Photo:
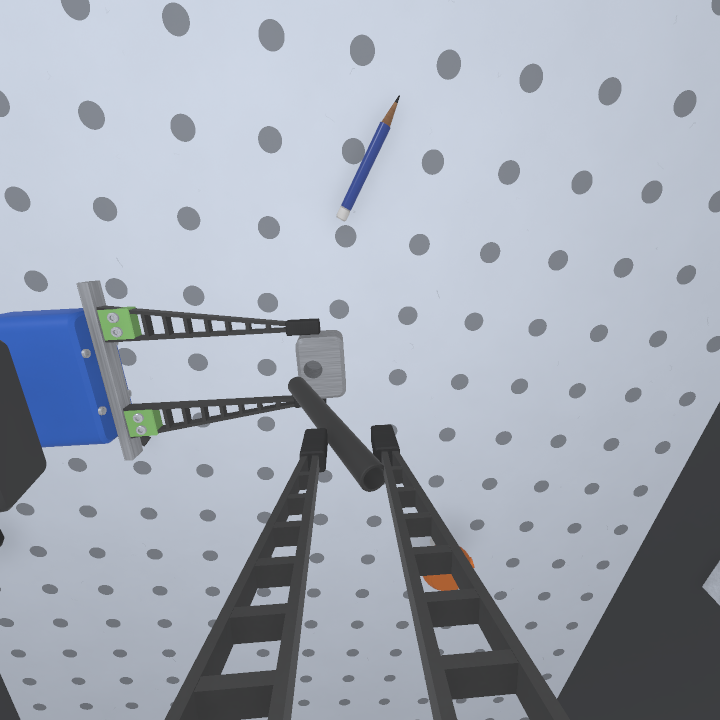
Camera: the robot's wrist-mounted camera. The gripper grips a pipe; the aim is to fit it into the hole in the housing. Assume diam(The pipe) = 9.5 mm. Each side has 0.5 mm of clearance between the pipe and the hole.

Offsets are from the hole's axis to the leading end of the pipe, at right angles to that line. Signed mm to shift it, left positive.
-6.0 mm
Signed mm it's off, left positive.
6.0 mm
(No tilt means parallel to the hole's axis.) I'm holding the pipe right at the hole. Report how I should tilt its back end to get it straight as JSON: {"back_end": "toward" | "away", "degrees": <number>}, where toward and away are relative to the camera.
{"back_end": "away", "degrees": 7}
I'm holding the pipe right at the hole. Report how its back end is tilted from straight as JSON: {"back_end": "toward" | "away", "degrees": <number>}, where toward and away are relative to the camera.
{"back_end": "toward", "degrees": 7}
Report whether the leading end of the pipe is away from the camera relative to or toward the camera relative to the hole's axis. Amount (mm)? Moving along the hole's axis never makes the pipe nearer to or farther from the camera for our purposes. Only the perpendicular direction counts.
away, 4.9 mm
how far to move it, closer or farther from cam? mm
closer, 4.9 mm
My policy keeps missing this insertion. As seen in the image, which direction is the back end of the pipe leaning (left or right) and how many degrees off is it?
Right, 21 degrees
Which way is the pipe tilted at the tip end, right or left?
Left
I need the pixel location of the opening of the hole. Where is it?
[313, 369]
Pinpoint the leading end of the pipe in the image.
[296, 385]
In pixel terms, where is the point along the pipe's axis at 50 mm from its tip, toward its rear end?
[330, 426]
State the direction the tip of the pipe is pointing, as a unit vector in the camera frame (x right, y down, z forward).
[-0.43, -0.25, 0.87]
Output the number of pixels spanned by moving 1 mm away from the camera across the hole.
1.7
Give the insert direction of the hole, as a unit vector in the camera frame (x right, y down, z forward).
[-0.06, -0.28, 0.96]
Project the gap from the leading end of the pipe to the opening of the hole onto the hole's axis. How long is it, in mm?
16.2 mm
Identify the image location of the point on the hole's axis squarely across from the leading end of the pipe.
[310, 379]
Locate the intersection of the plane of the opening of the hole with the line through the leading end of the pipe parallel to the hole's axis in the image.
[300, 374]
